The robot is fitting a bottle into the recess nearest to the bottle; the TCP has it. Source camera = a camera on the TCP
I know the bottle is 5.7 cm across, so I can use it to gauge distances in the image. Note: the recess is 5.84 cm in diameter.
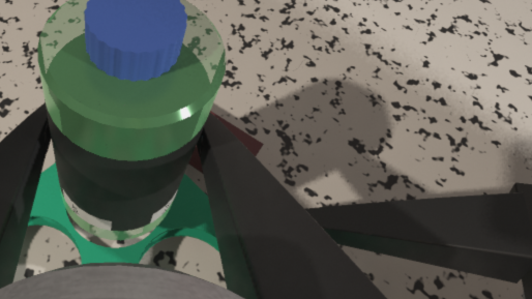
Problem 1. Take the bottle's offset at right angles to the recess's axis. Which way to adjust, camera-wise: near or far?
Far.
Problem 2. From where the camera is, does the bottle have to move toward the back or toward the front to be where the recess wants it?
back
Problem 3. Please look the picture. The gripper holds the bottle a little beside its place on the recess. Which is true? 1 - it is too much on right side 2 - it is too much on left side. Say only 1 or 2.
1
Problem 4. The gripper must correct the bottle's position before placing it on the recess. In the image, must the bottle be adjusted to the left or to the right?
To the left
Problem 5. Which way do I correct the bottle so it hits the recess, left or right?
left
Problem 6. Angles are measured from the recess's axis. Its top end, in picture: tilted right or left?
right
